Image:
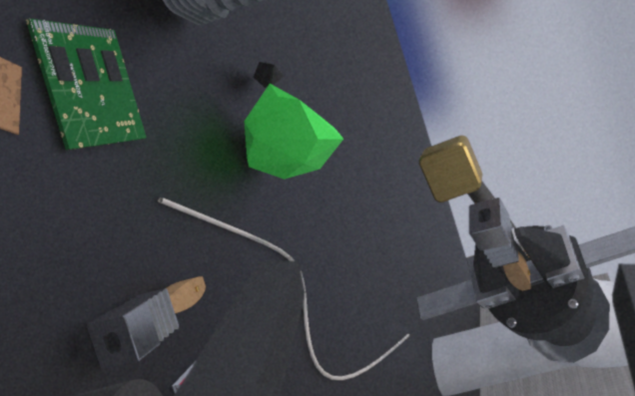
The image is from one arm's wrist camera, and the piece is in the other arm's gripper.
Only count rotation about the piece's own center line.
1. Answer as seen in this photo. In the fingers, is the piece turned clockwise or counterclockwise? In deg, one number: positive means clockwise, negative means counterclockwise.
7
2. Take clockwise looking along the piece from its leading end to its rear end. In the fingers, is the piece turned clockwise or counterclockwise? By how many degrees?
7° clockwise
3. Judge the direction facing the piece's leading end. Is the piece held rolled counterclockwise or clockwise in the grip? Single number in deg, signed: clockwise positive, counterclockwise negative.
7
